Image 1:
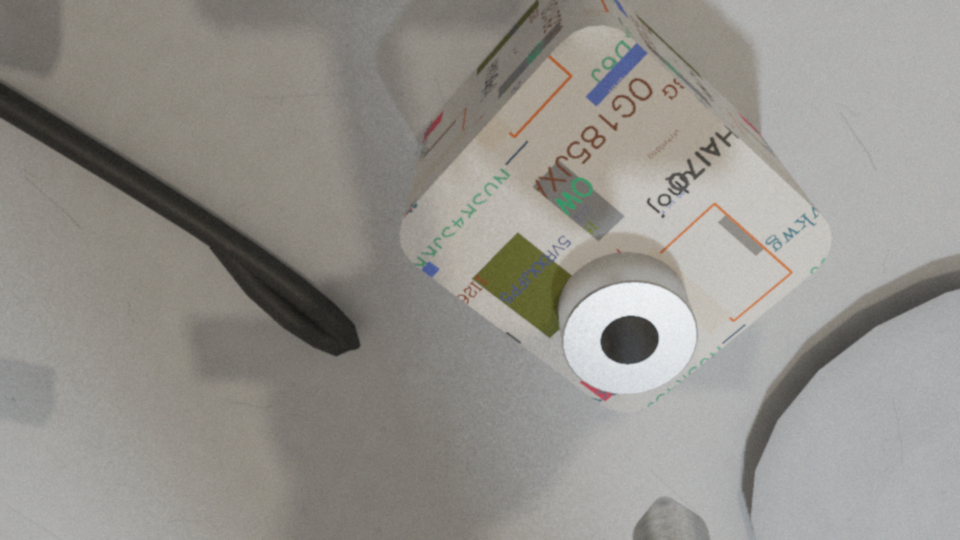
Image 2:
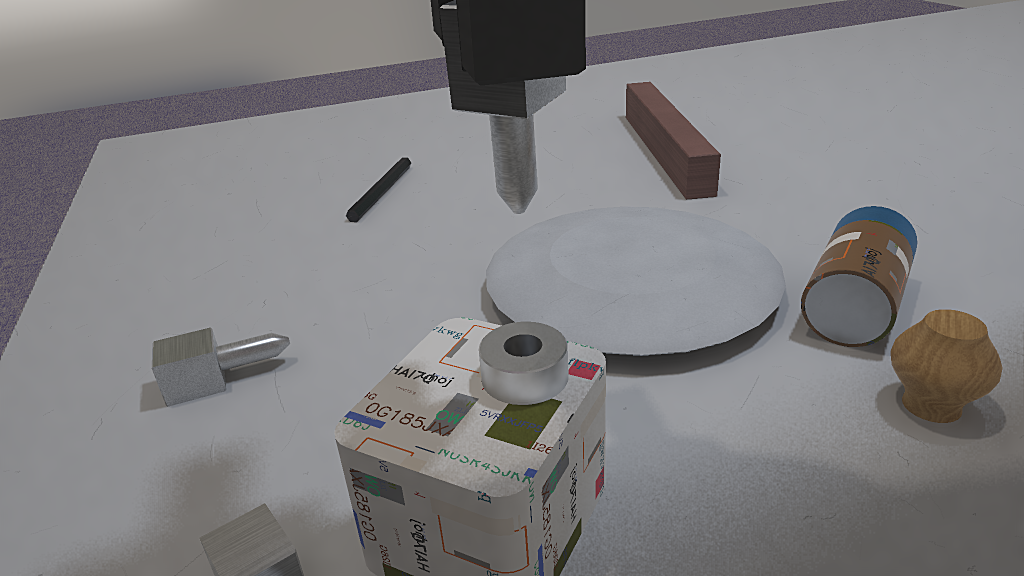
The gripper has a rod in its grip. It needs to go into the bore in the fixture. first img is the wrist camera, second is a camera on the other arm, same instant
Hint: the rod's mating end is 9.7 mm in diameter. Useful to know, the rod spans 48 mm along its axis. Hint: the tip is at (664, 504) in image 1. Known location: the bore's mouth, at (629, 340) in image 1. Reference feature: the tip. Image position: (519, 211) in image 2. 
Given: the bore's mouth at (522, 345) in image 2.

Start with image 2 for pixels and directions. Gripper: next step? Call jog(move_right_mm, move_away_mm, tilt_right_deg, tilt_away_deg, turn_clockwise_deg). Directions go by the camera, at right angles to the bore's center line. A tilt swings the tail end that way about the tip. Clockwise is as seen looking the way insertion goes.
jog(-1.1, -0.3, 1, 2, 0)
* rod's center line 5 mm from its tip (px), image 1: (669, 531)
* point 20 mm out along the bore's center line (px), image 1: (645, 411)
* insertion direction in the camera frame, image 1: [0.03, -0.48, 0.88]
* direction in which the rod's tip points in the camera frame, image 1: [0.06, -0.45, 0.89]
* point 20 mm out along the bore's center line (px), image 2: (518, 279)
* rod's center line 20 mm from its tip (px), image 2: (512, 130)
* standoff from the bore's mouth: 38.6 mm
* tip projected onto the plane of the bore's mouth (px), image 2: (527, 344)
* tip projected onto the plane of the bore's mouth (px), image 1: (629, 345)
